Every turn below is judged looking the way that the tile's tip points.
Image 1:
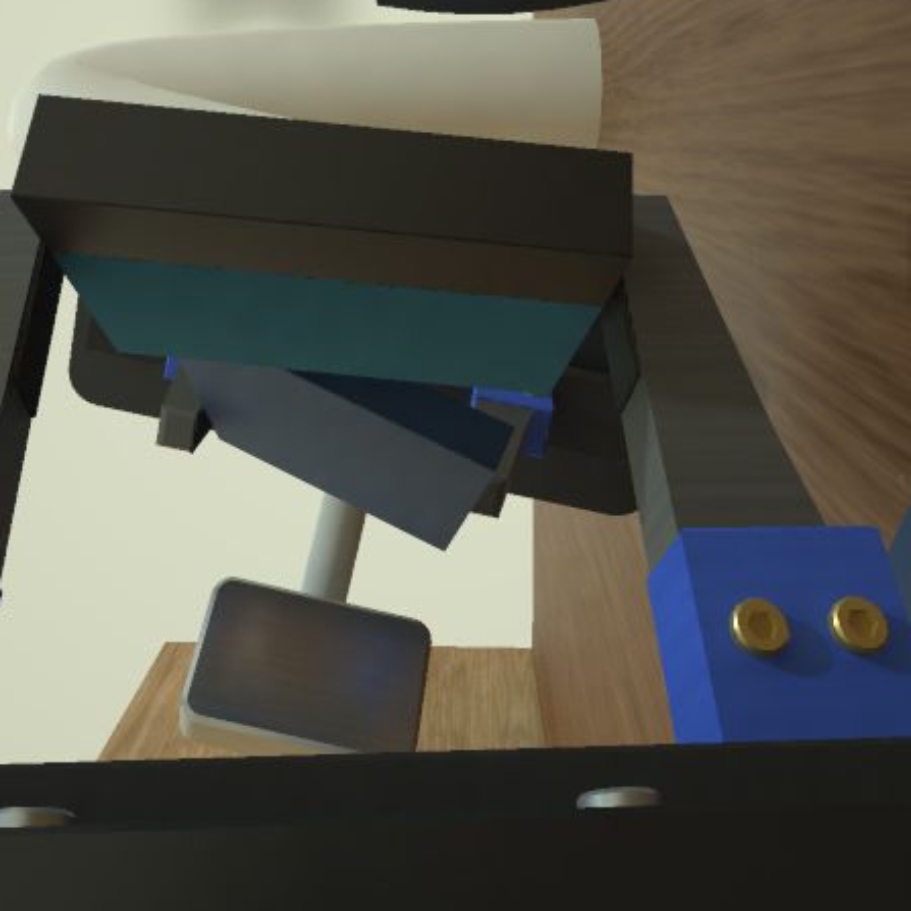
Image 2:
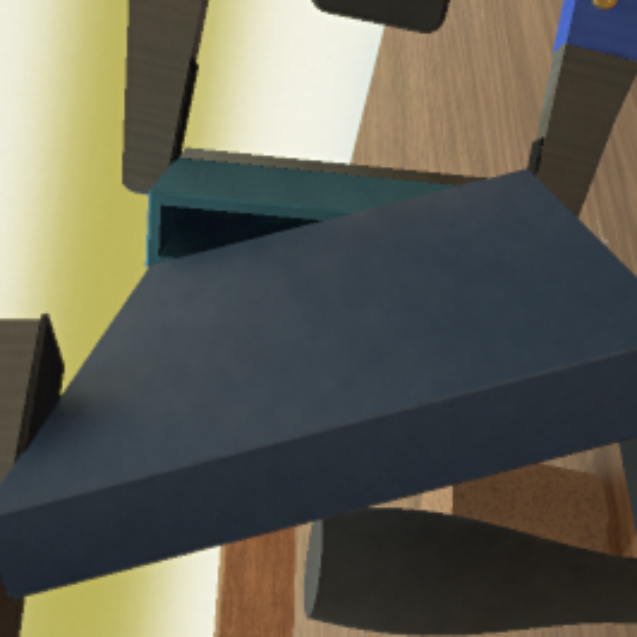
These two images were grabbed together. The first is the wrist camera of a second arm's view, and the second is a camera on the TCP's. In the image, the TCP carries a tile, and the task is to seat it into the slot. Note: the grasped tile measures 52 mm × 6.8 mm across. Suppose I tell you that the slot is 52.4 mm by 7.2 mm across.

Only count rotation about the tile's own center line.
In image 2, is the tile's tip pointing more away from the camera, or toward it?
away
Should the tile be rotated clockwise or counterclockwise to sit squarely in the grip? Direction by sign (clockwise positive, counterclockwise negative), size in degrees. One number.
+14
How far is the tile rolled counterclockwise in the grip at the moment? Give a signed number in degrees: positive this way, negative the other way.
+14
